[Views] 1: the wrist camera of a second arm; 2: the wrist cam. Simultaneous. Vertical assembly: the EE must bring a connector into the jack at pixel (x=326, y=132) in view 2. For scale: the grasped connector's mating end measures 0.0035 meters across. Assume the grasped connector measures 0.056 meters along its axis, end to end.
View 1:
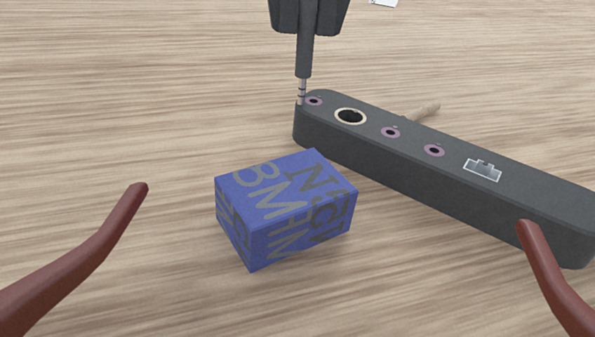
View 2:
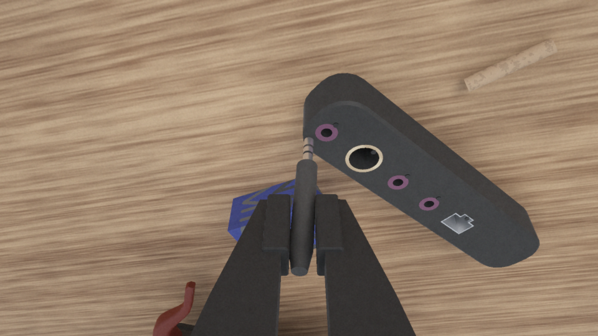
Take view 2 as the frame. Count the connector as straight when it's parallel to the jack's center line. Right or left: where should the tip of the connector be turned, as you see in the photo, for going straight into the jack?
left

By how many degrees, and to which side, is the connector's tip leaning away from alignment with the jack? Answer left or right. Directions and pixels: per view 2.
2 degrees, right

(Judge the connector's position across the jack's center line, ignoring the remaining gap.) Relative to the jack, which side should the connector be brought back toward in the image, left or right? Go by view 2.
Right

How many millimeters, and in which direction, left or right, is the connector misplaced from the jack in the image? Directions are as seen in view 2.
6 mm, left

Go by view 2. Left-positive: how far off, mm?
6 mm

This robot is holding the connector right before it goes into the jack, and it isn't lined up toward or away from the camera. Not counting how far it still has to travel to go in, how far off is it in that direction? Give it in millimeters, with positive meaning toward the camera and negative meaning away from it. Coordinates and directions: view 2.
-3 mm
